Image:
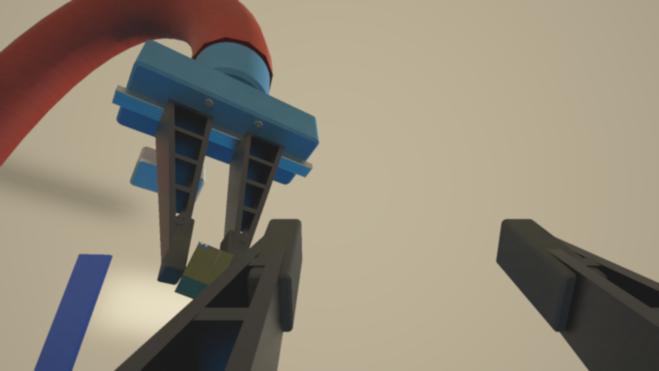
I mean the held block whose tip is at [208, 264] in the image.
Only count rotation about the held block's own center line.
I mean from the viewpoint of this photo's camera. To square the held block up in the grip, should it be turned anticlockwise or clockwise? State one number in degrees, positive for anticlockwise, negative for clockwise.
11
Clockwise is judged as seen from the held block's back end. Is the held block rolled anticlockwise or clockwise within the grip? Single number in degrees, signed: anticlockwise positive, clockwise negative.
11
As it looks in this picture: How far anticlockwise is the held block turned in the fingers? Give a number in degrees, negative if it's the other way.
-11
